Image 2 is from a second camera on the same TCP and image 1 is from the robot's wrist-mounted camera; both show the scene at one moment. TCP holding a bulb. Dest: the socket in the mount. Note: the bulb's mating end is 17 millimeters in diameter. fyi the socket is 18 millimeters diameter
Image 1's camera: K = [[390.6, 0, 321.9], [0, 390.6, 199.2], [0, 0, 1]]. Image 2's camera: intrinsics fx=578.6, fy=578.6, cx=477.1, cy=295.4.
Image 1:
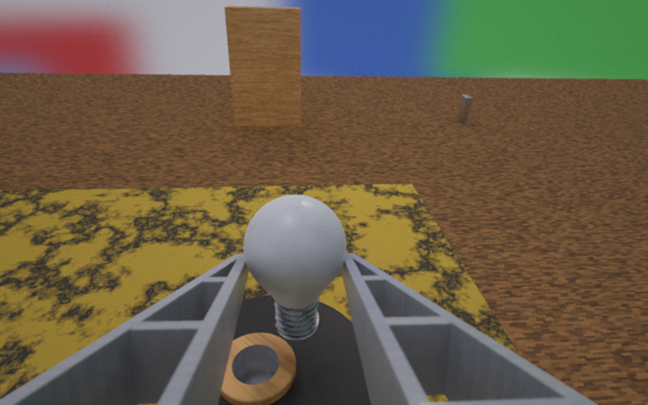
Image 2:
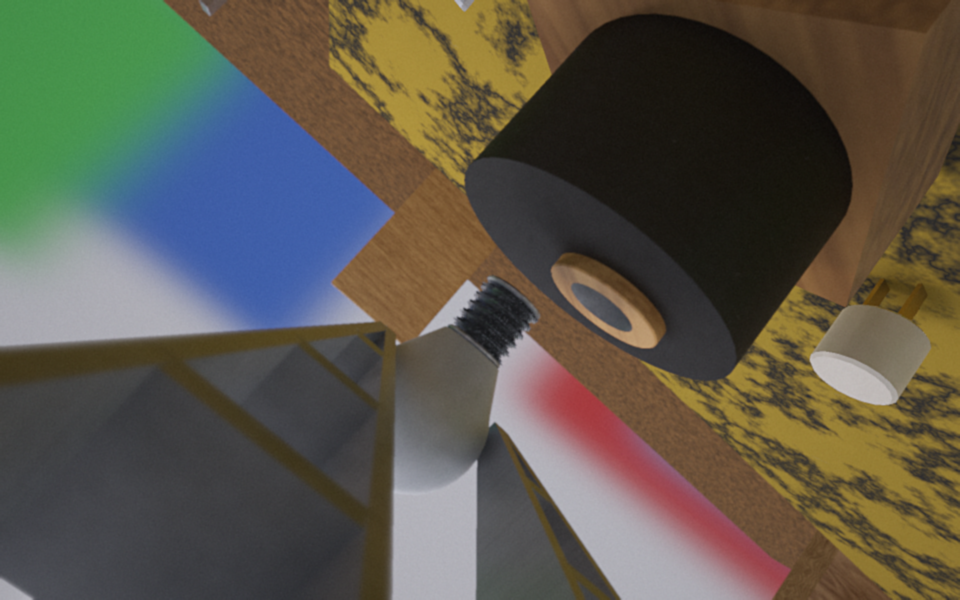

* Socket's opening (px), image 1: (255, 363)
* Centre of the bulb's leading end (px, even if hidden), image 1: (297, 325)
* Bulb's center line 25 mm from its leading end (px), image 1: (296, 275)
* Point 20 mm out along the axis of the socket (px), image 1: (252, 326)
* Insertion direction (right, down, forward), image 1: [-0.03, 0.87, 0.49]
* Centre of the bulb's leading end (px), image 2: (515, 295)
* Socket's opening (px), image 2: (601, 307)
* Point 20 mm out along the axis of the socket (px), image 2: (549, 371)
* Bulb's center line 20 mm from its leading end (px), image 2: (463, 357)
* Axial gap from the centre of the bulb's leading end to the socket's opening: 10.3 mm
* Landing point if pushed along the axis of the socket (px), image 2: (541, 265)
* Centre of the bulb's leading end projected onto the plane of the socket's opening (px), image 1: (297, 343)

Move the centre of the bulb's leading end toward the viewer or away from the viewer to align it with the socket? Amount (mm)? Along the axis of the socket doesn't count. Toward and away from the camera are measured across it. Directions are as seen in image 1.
7.7 mm toward

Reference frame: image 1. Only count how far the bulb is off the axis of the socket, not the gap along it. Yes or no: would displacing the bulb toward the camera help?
Yes

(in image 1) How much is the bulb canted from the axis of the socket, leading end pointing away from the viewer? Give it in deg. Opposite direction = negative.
-1

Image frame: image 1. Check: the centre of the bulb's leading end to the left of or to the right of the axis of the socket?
Right

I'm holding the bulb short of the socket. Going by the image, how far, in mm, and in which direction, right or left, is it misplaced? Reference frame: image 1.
16.6 mm, right

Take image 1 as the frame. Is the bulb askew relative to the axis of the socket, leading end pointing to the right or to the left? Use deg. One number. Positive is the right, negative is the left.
1

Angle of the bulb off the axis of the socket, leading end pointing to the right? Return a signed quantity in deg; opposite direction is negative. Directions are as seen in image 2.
0
